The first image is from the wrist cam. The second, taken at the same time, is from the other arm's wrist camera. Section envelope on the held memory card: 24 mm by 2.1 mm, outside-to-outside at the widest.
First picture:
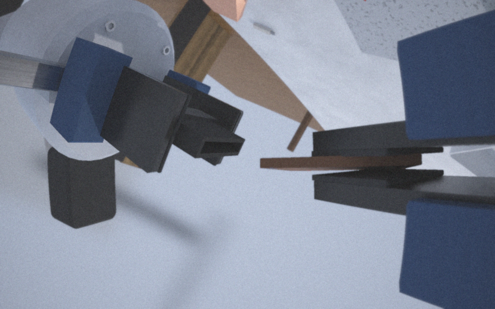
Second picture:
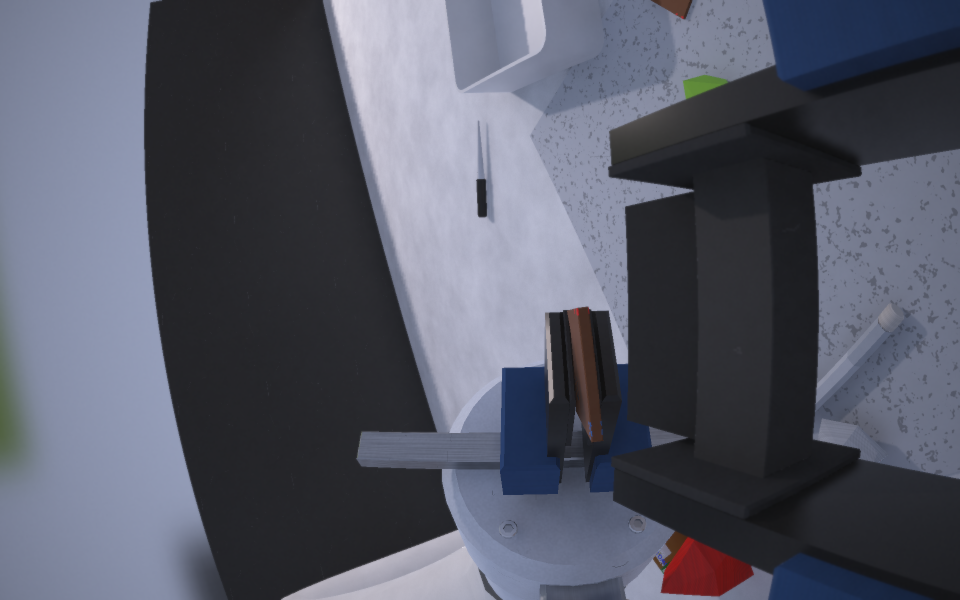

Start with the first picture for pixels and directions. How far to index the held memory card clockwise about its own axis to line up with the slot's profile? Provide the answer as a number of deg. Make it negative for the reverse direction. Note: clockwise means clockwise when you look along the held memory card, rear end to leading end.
-5

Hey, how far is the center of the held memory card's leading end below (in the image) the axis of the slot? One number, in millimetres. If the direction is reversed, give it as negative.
-2.9

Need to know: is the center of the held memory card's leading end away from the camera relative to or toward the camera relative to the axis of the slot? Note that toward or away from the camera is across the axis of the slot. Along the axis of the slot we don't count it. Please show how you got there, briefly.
The first picture: leading end at x=278, y=165, slot at x=223, y=147
The second picture: leading end at x=590, y=375, slot at x=646, y=313
Let g be the gap along the axis, d the offset away from the first picture's camera, and s the offset downward in the first picture
s ≈ -2.9 mm
In the first picture it looks 13.7 mm out along the axis: 0.91 g + 0.4 d + 0.01 s = 13.7
In the second picture it looks 11.1 mm across the axis (down is positive): -0.96 d + 0.26 s = 11.1
Solving: g = 20.5 mm, d = -12.3 mm
Answer: toward

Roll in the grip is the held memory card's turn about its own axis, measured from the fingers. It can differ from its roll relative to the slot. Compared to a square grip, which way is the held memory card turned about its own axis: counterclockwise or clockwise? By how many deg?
clockwise, 5 degrees

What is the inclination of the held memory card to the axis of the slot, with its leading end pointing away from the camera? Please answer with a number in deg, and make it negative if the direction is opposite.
10

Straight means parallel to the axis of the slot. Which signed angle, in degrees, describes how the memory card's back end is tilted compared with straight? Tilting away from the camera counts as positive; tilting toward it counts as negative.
-10°

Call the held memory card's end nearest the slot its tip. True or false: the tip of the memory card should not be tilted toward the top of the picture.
False
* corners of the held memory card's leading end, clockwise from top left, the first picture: x=259, y=158, x=291, y=163, x=291, y=171, x=259, y=168
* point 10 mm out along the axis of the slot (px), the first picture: x=250, y=162
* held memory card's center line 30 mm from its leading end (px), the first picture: x=403, y=162
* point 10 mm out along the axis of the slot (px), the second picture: x=602, y=311
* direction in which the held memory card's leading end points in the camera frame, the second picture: [-0.09, -0.04, -0.99]
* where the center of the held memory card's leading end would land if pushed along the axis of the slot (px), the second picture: x=673, y=392
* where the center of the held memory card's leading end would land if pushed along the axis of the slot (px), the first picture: x=212, y=129

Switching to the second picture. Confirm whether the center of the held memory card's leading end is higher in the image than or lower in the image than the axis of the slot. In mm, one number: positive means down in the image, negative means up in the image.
10.4

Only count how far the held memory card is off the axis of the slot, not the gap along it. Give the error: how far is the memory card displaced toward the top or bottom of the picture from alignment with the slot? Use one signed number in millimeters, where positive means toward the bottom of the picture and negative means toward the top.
+10.4 mm
